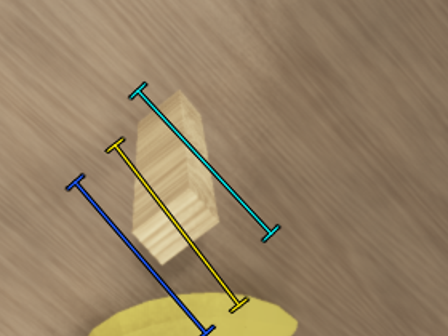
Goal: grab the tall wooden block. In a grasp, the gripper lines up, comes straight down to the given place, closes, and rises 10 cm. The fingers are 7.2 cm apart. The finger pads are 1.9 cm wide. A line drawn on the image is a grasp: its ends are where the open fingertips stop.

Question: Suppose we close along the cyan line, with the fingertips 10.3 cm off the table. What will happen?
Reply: It's held firmly, and lifts cleanly.
